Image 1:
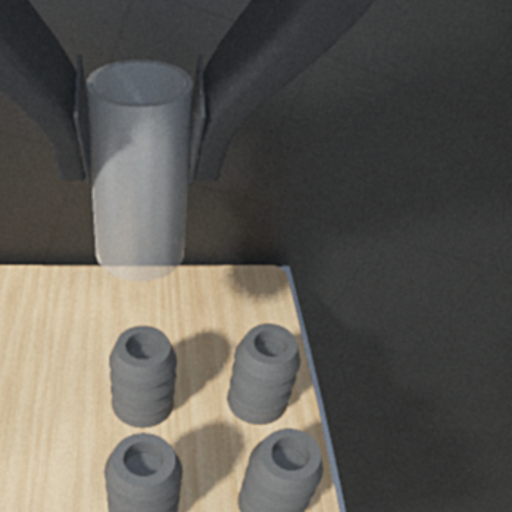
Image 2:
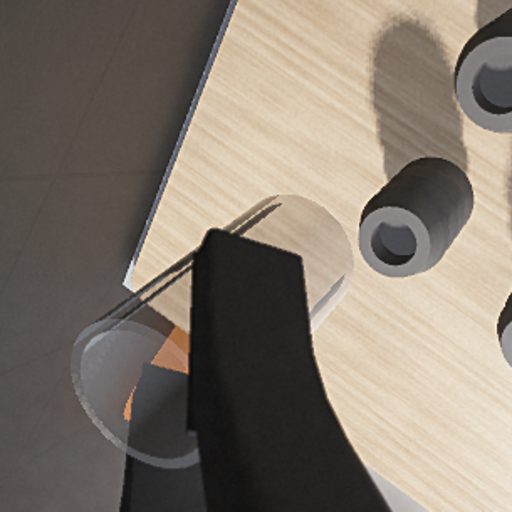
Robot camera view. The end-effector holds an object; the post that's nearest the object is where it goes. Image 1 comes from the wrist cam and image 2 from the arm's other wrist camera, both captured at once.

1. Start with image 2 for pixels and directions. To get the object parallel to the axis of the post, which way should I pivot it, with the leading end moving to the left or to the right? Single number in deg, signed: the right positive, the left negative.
0
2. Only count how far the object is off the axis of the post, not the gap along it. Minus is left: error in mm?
-9.9 mm
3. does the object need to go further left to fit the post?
no
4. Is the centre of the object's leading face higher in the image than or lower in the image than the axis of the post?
Higher
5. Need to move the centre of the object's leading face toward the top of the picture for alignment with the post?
No
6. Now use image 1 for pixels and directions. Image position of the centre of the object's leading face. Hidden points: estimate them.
[140, 251]
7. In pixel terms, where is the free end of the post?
[143, 345]
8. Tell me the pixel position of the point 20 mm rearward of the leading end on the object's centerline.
[139, 181]
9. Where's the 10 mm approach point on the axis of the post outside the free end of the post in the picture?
[143, 318]
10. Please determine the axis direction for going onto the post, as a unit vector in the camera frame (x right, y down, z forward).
[0.00, 0.81, 0.58]
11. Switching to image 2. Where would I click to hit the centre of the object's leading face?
[294, 256]
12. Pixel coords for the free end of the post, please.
[393, 243]
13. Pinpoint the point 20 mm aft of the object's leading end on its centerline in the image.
[235, 310]
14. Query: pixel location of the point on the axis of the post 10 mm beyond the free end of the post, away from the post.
[374, 264]
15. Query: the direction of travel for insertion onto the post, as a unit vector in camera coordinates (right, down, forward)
[0.44, -0.51, 0.74]
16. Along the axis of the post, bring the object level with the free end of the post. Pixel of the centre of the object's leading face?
[343, 211]
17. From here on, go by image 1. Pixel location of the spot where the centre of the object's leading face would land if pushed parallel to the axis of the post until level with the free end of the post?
[140, 313]
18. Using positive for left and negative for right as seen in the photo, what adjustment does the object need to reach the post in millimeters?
-0.7 mm
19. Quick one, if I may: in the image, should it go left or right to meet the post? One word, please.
right
